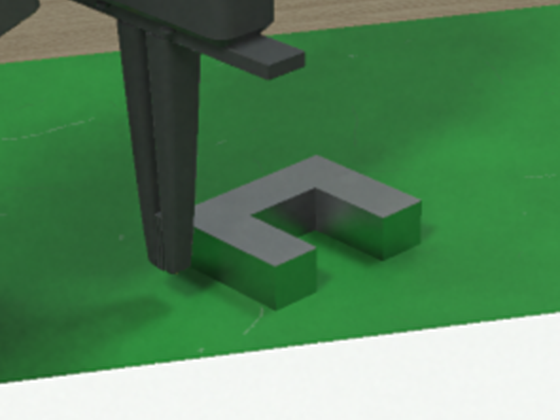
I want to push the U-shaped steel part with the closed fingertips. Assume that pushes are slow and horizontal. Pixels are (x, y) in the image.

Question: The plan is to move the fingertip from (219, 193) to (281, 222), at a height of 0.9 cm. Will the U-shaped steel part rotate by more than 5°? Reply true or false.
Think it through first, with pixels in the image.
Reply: In the image, it goes mostly right.
The center of mass is at (289, 226).
The push's line passes through the center of mass.
Pushing right, through the center of mass, slides it with almost no turn.
Answer: false
